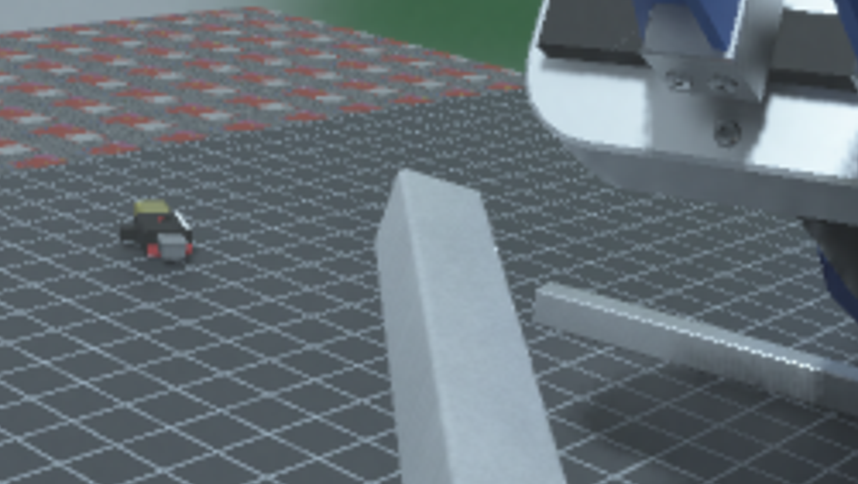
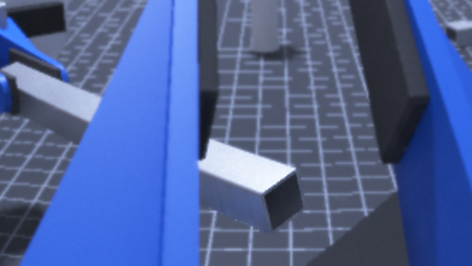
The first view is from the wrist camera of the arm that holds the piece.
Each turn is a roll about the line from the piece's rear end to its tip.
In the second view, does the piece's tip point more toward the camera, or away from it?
toward
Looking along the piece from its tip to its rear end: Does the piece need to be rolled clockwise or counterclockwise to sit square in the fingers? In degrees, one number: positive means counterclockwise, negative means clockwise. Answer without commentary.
-13
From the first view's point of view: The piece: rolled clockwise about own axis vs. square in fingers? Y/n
yes
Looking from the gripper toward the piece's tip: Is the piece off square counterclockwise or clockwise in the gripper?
clockwise
